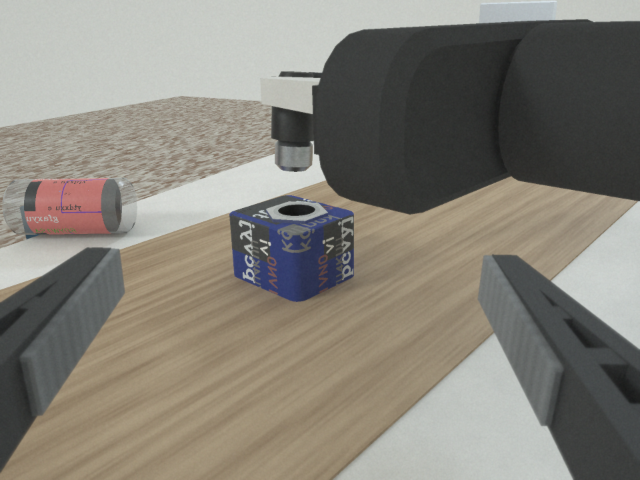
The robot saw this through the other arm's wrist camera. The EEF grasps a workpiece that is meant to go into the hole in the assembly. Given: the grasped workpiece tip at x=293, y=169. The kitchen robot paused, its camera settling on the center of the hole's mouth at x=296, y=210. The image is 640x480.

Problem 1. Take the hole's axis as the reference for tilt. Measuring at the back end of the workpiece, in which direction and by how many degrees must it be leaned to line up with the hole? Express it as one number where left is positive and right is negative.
+4.2°
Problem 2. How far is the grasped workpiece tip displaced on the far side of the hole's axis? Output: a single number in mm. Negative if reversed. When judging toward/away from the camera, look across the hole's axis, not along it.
-0.8
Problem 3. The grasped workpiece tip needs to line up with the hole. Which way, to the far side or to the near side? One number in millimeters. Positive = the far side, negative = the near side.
+0.8
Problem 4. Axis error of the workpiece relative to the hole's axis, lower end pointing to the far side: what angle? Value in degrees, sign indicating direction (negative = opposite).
-3.1
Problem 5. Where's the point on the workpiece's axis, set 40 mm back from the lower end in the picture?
x=296, y=78
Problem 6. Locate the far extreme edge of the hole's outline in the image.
x=296, y=204
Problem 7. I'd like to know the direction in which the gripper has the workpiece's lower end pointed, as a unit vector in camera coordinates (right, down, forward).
[-0.05, 0.95, 0.30]
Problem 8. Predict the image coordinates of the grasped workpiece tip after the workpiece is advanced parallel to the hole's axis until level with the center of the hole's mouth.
x=294, y=210
